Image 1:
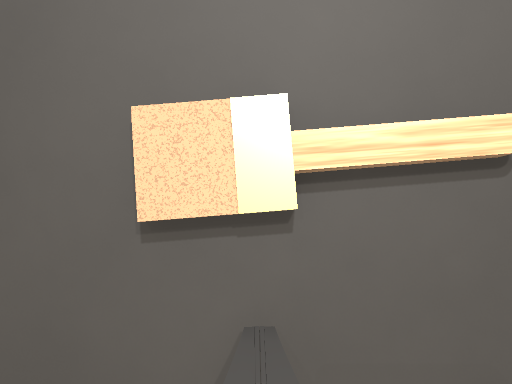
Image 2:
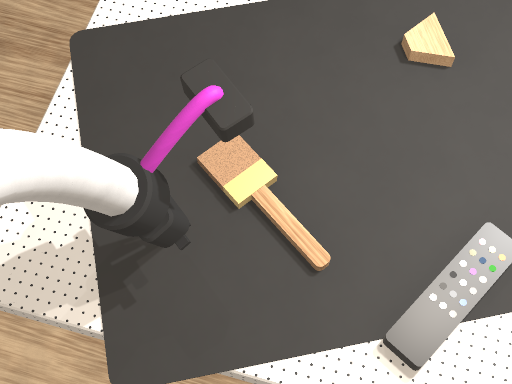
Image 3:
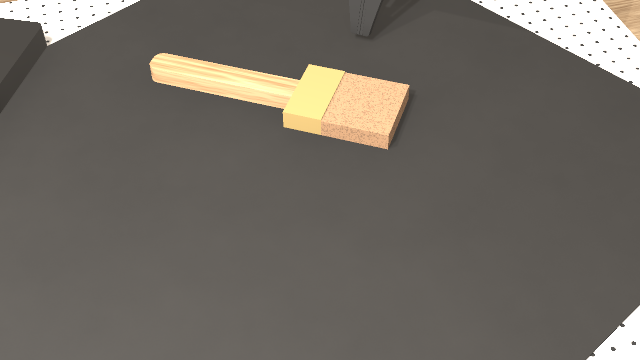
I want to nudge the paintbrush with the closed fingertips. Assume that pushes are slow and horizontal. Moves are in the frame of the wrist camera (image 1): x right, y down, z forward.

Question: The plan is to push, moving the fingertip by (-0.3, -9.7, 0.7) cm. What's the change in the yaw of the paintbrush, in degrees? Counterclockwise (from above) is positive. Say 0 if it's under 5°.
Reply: -23

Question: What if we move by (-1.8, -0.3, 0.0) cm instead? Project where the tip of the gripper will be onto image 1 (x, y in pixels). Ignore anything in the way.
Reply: (220, 323)

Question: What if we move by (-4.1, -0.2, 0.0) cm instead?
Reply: (167, 326)

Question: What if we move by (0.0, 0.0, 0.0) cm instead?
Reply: (259, 330)
